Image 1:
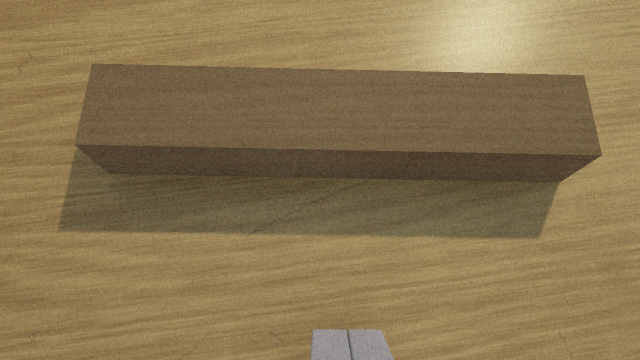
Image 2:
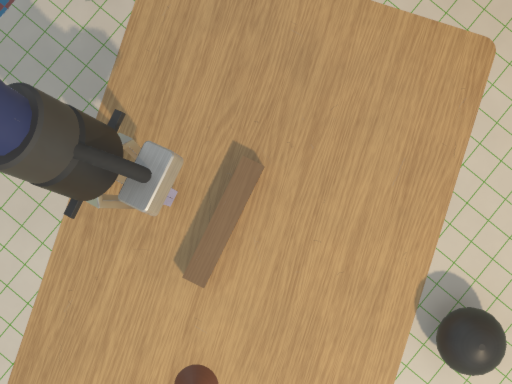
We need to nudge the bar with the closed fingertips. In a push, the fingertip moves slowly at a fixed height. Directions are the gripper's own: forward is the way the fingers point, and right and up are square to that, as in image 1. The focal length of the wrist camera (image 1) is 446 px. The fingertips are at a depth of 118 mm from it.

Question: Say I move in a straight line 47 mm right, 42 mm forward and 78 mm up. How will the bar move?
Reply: It slides, and turns counterclockwise by about 30° (seen from above).

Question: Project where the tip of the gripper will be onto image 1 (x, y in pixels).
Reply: (479, 73)
